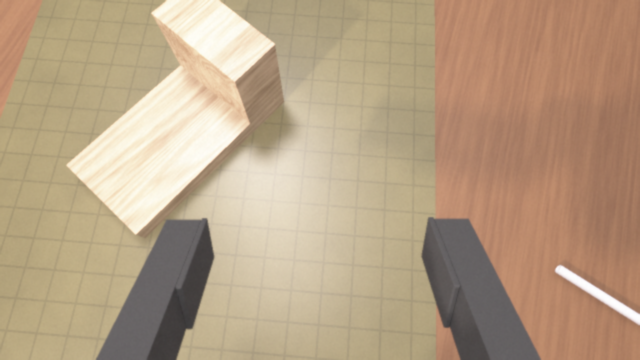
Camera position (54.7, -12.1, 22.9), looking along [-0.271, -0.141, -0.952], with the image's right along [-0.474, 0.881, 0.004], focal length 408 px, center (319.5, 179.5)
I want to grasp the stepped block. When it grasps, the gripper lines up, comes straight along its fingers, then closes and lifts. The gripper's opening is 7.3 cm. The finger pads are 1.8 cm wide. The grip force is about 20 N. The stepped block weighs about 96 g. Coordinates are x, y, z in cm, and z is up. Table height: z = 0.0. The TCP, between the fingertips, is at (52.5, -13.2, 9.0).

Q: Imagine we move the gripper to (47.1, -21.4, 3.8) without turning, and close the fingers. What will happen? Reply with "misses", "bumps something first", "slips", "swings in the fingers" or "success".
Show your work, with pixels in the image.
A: Open fingertips: (161, 90) and (299, 90)
Their height above the table: 3.8 cm
Way in: clear.
The fingers overlap it by 1.6 cm from their tips.
They meet a corner or a slope.
That's too steep for friction to hold.
Answer: slips

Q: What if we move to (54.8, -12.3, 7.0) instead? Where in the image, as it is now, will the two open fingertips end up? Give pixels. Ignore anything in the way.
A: (213, 312) and (410, 311)
